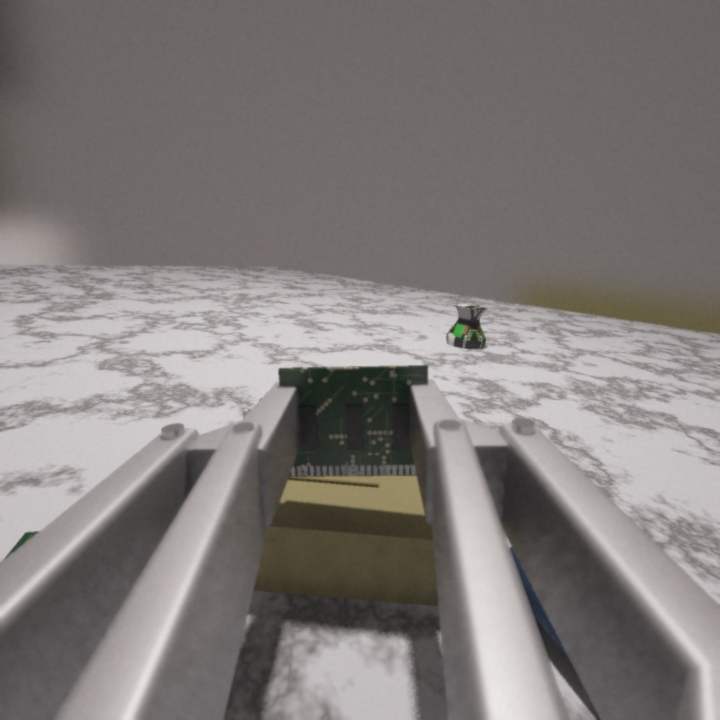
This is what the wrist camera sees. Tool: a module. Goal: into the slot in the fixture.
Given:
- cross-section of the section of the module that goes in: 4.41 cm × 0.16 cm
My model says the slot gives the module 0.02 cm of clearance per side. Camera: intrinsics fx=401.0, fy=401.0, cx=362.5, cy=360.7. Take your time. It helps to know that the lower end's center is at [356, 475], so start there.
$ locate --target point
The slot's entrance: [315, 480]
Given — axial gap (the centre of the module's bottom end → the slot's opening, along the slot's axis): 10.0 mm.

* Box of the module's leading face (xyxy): [288, 473, 425, 477]
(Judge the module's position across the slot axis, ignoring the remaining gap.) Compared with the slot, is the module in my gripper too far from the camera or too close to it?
It's too close to the camera.
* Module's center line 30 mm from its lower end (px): [353, 386]
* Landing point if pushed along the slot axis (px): [354, 502]
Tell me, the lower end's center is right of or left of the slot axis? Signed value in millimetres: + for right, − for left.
13.5
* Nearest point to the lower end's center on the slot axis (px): [317, 454]
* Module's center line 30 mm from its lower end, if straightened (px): [364, 386]
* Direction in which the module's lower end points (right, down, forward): [0.02, 0.96, 0.28]
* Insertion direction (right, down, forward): [-0.09, 0.96, 0.28]
